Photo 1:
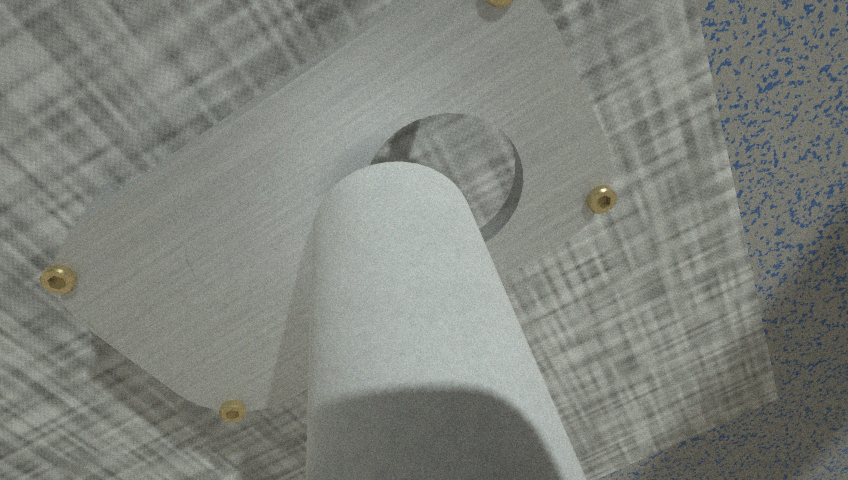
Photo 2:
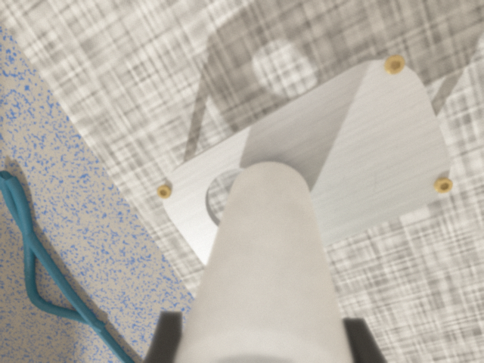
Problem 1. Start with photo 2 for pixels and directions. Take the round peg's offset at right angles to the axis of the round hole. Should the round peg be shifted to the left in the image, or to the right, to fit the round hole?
It should be shifted to the left.
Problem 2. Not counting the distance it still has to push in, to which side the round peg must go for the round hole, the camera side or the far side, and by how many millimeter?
To the far side, 6.5 mm.
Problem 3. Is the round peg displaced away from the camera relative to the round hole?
No
